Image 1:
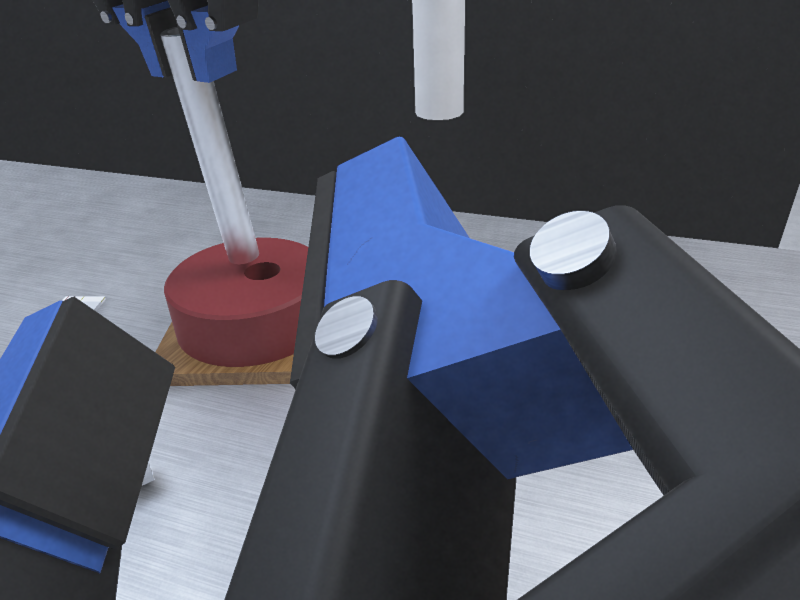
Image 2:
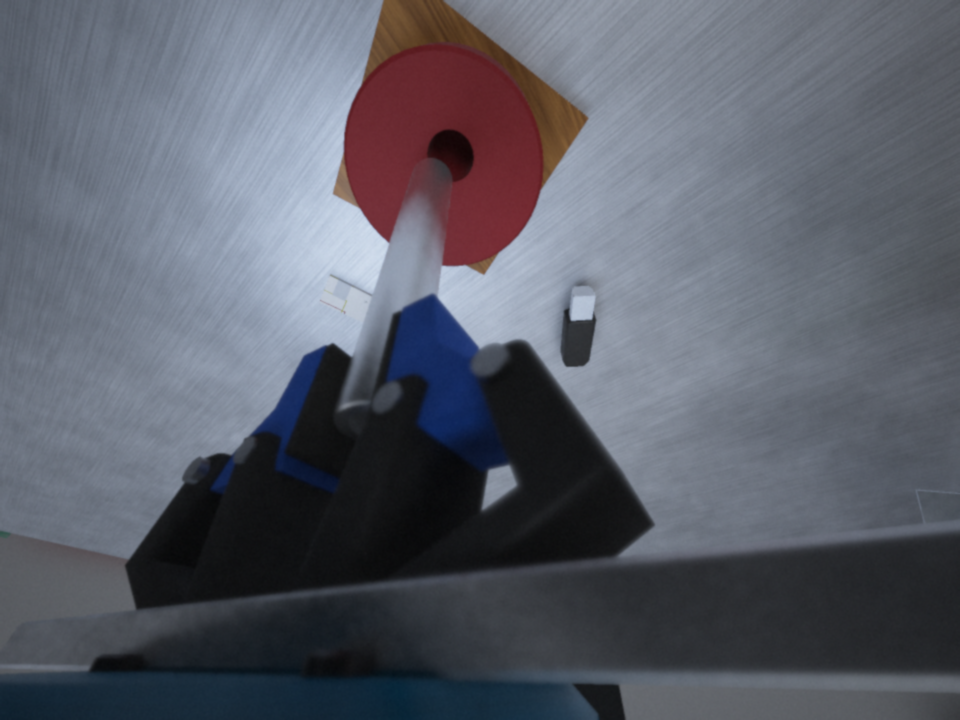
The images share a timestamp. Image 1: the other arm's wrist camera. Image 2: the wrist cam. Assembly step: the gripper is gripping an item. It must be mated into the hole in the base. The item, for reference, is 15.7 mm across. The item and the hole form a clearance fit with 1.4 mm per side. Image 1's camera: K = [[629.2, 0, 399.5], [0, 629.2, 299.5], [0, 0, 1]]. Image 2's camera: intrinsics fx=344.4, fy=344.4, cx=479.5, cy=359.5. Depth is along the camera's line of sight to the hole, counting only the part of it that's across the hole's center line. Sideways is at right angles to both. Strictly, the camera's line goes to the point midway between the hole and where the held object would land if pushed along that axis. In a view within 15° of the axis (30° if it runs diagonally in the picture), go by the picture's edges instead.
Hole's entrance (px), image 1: (262,270)
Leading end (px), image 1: (243,255)
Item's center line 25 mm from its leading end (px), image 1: (231,212)
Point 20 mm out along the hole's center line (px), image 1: (256,236)
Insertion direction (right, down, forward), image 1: [0.03, 0.84, 0.54]
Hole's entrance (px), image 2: (450,156)
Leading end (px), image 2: (432,180)
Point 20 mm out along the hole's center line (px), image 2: (445,172)
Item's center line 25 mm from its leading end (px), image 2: (425,210)
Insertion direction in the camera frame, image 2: [0.03, -0.69, 0.72]
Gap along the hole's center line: 7.6 mm
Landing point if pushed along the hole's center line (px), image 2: (434,174)
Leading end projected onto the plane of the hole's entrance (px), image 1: (246,268)

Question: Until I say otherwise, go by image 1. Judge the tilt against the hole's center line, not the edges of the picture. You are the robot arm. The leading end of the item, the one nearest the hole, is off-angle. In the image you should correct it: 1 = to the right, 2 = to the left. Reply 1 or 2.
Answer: 2

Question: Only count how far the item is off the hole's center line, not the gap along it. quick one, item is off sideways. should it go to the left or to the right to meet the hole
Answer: to the right

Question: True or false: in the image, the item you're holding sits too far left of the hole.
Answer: True

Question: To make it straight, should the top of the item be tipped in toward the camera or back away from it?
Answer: It should be tipped 3.0 degrees back away from the camera.

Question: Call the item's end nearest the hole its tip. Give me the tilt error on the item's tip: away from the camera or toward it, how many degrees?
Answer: Away from the camera, 3.0°

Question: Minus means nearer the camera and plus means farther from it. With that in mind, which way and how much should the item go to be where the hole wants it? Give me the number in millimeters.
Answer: -5.1 mm

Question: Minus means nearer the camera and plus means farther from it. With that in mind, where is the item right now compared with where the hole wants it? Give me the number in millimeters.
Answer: +5.1 mm

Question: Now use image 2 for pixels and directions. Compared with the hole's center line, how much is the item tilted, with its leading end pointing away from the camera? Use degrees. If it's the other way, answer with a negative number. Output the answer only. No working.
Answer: -3.7

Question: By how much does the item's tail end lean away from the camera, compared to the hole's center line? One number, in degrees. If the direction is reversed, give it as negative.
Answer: 3.7
